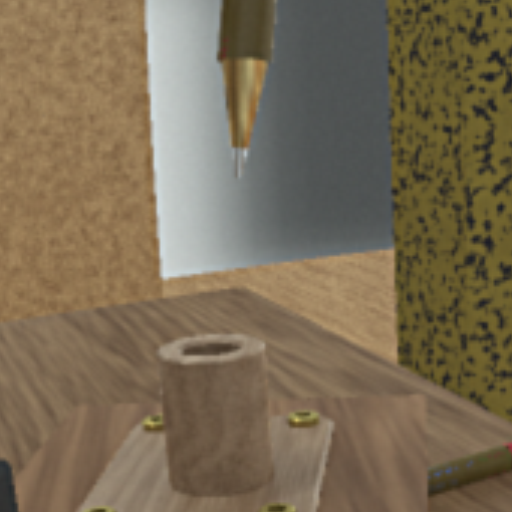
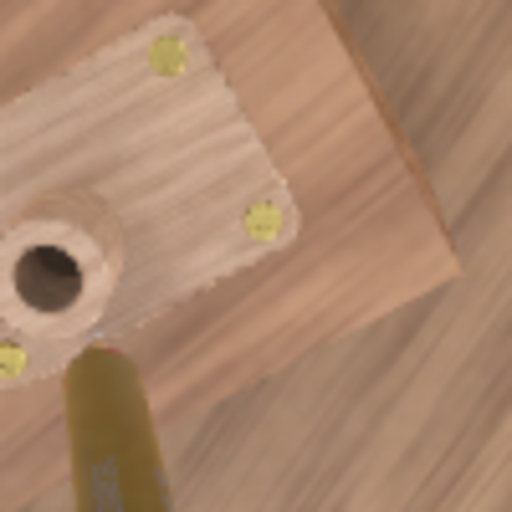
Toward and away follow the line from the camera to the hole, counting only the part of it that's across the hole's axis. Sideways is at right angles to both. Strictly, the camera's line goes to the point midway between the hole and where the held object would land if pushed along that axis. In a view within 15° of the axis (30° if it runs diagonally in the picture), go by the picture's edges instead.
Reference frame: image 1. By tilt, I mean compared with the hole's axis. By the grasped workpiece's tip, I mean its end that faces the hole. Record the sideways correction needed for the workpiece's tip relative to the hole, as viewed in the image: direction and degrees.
Right, 6°

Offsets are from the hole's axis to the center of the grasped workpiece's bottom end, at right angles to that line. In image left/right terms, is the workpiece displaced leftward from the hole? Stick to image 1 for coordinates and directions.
No

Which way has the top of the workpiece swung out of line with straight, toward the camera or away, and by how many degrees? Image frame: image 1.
Away from the camera, 8°

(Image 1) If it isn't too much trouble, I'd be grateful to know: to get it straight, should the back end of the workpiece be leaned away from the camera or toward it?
Toward

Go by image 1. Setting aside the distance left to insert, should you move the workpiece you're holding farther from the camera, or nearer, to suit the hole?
Nearer

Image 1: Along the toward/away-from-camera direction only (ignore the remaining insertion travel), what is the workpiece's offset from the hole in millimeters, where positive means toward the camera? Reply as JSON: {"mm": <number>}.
{"mm": -8}

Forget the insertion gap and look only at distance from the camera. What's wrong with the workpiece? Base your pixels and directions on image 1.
Too far from the camera.
